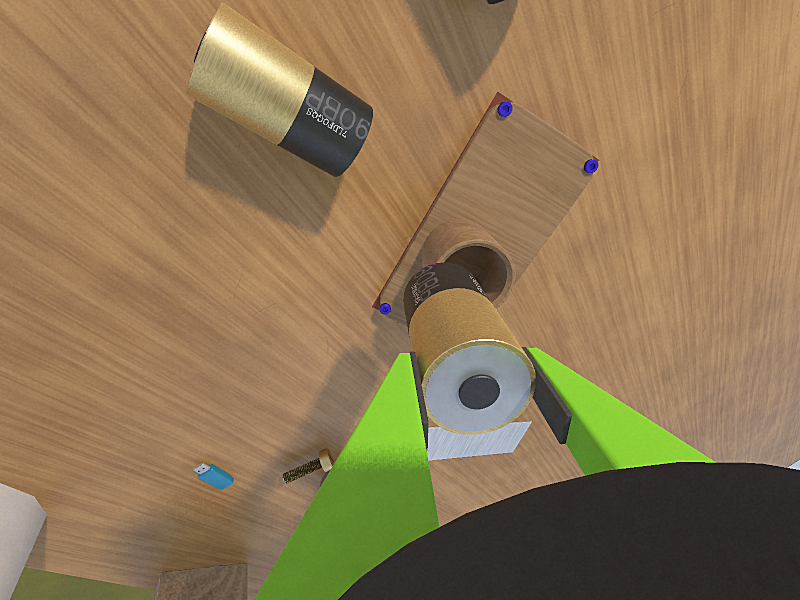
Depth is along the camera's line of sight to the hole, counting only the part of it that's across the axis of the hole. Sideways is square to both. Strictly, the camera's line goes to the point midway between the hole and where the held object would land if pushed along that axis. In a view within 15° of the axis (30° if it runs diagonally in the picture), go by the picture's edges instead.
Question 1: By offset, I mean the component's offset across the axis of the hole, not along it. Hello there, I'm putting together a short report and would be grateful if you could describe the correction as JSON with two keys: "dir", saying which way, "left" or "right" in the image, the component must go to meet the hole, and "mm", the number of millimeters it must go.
{"dir": "right", "mm": 16}
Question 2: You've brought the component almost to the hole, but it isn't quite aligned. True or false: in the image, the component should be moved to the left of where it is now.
False
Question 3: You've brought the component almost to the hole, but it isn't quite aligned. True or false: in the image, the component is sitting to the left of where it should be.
True
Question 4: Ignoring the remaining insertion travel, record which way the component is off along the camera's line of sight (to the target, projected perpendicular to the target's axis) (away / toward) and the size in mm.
Toward, 9 mm
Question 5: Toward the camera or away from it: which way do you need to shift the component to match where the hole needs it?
Away
